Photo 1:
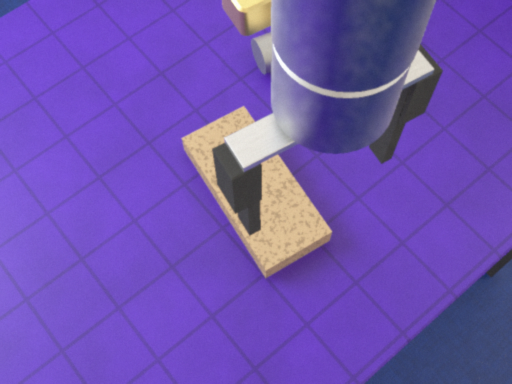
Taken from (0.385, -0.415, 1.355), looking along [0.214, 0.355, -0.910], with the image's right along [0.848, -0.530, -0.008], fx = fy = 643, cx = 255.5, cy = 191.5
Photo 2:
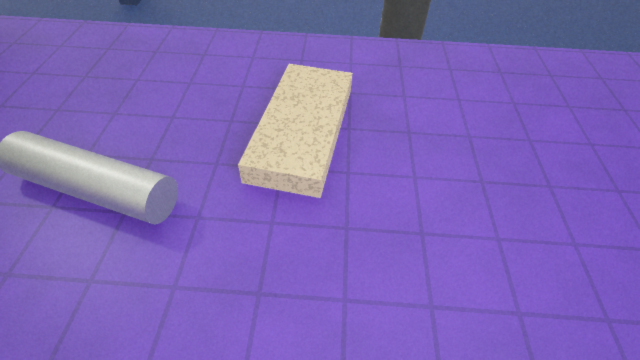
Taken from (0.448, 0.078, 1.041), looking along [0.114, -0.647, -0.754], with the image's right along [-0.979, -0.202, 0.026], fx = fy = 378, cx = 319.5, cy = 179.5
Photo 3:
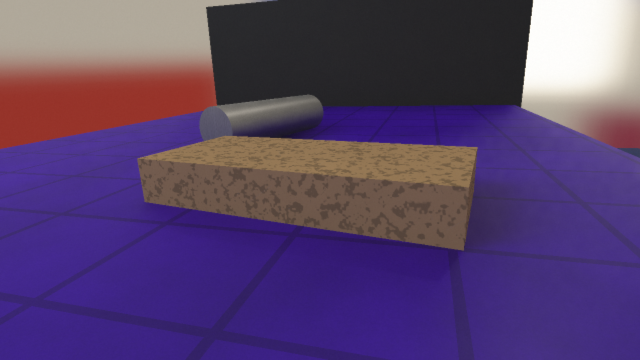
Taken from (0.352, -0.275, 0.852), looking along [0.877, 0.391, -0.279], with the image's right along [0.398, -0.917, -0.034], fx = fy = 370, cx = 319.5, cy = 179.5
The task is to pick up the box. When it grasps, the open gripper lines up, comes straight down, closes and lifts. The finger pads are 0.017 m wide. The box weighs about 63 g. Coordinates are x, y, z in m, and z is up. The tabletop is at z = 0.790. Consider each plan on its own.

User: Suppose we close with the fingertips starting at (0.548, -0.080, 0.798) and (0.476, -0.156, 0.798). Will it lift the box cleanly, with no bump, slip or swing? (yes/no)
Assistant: no

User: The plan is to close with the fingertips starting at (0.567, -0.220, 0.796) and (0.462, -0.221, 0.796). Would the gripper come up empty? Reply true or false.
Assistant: false

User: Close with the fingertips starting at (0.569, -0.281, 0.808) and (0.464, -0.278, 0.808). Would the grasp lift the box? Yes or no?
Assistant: No

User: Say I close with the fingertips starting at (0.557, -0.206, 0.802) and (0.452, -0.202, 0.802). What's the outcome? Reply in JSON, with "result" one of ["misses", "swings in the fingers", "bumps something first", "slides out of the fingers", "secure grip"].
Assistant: {"result": "secure grip"}

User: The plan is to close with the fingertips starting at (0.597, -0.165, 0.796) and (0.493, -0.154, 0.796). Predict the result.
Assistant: A finger hits the box on the way in.
